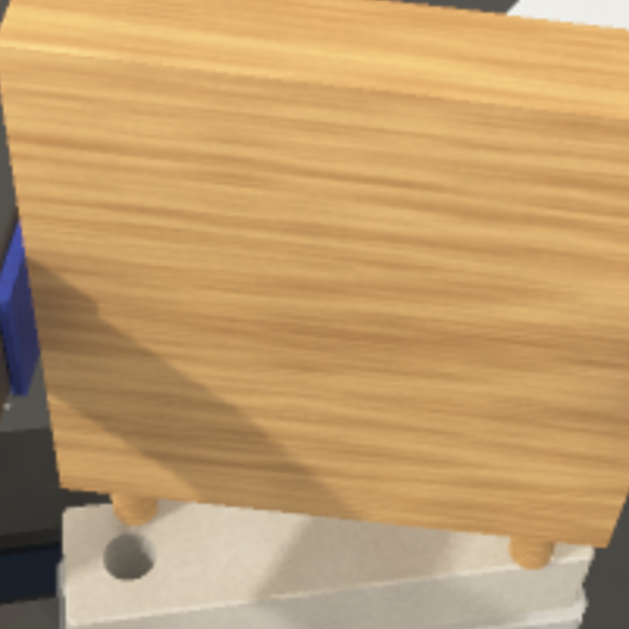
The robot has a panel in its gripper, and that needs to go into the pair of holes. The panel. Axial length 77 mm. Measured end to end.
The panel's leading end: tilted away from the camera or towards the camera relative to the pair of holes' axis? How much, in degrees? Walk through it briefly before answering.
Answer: If it were straight, the panel would be seen about 29° from end-on
It's seen about 29° from end-on
Its rear end leans 29 - 29 = 0°
Answer: 0°
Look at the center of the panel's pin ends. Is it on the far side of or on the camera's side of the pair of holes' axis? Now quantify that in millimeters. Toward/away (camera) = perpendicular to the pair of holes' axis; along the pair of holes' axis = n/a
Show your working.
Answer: Leading end at [333, 530], pair of holes at [330, 532]
Gap along the axis ≈ 0.2 mm
Pushed straight in, it lands at [333, 531]
Its miss has a component of 1.3 px away from the camera
Scale that way ≈ 7.58 px/mm
Offset = 1.3 / 7.58 = 0.2 mm
Answer: 0.2 mm to the far side
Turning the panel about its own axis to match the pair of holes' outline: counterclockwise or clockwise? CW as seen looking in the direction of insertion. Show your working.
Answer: Across its leading end, its midline runs from [114, 506] to [551, 554]
Matched to the pair of holes, that would run from [110, 557] to [544, 505]
So it's rolled about 15° clockwise
Answer: counterclockwise
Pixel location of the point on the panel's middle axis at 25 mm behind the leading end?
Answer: [347, 411]
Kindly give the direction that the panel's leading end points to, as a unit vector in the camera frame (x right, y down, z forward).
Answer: [-0.09, 0.67, 0.74]
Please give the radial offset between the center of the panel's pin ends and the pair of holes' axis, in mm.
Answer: 0.3
